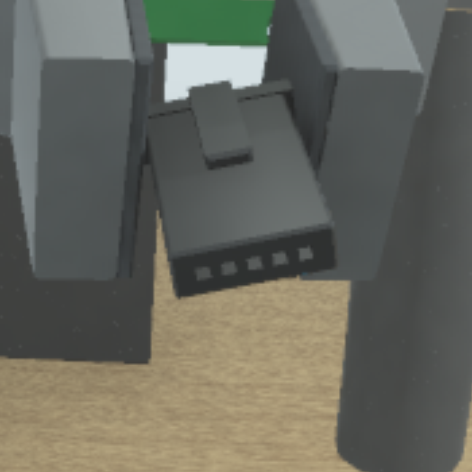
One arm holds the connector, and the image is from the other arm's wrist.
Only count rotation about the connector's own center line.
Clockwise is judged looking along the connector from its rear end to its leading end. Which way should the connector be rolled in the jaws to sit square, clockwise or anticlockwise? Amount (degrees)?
anticlockwise, 14 deg
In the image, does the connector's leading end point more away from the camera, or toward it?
toward
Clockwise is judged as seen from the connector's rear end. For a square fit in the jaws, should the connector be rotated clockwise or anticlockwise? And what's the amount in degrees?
anticlockwise, 14 deg
